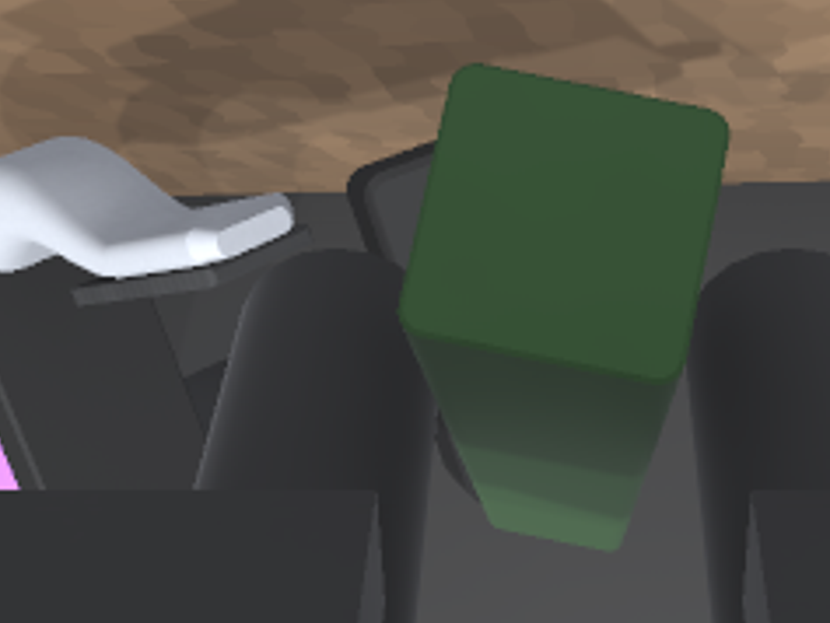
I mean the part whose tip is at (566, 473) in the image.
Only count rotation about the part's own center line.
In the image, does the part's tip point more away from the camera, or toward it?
Away
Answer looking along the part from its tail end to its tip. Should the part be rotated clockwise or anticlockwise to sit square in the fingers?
Anticlockwise
